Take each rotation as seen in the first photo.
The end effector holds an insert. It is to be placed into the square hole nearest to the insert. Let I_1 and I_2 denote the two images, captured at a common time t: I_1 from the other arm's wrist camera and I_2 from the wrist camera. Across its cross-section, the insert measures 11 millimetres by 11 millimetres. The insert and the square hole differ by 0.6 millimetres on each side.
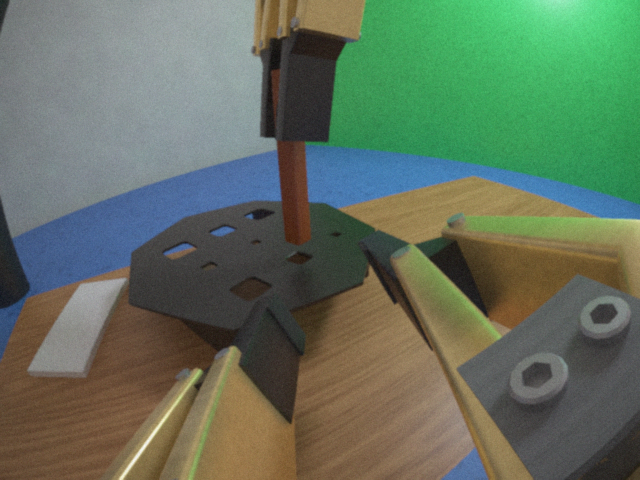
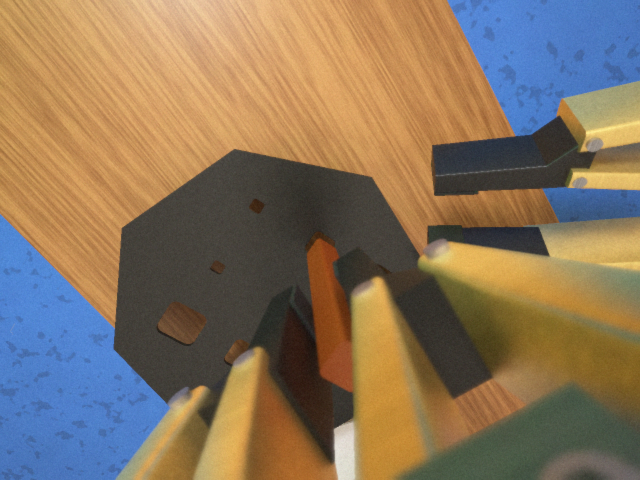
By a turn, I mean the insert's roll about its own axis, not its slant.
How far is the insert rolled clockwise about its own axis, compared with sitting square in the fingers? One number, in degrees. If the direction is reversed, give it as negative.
-25
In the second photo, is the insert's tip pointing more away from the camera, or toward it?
Away
